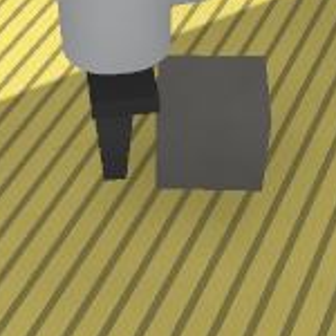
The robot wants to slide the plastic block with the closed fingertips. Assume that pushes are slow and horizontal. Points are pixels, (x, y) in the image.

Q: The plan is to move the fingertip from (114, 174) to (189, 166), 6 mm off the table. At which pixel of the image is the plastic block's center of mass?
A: (210, 123)

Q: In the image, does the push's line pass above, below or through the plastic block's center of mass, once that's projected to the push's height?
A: Below it

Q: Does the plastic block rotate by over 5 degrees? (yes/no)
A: yes
